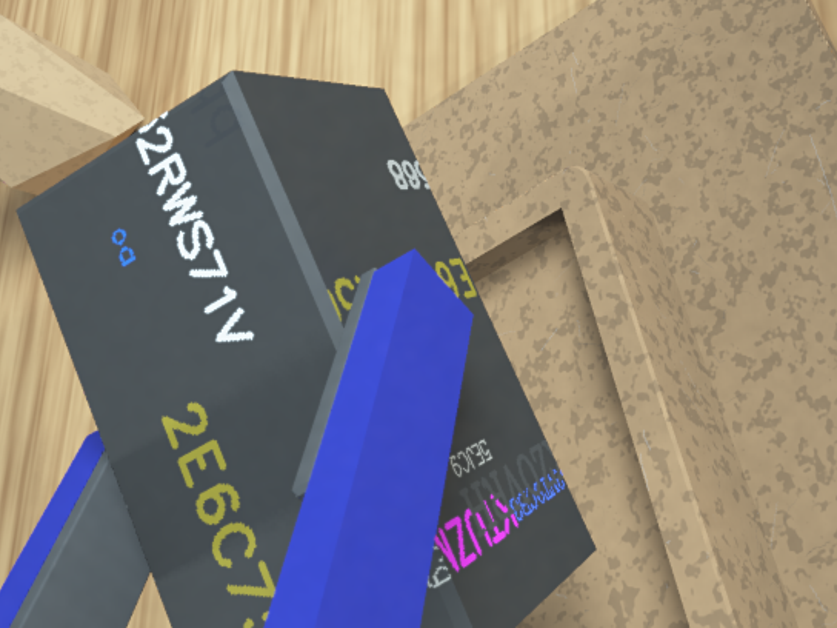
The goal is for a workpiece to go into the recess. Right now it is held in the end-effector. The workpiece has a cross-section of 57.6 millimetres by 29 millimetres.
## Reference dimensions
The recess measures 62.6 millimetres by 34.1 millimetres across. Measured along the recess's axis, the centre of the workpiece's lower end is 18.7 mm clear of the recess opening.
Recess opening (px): [518, 487]
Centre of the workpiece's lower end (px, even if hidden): [389, 361]
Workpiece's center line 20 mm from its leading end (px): [289, 393]
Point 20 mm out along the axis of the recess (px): [411, 475]
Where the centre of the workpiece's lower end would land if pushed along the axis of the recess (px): [485, 383]
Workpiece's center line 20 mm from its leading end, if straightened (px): [260, 331]
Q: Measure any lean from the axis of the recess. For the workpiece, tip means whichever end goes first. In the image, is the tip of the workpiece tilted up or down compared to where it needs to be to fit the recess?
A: up
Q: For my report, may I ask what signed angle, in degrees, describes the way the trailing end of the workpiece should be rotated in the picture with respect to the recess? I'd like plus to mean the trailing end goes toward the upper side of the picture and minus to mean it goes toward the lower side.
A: +16.0°
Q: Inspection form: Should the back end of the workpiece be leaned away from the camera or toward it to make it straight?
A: The back end should be leaned 15.2° away from the camera.
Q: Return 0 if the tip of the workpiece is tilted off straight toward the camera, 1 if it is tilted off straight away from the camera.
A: 1
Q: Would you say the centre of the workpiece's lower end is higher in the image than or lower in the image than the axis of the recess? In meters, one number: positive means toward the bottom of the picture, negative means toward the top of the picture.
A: -0.0116
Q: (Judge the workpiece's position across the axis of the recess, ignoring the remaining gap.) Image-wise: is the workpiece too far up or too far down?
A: Too far up
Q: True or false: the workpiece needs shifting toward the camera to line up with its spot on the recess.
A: True
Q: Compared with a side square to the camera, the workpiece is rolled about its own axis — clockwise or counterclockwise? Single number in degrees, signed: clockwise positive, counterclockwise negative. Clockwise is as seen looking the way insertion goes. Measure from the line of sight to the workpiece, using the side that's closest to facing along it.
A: -9.5
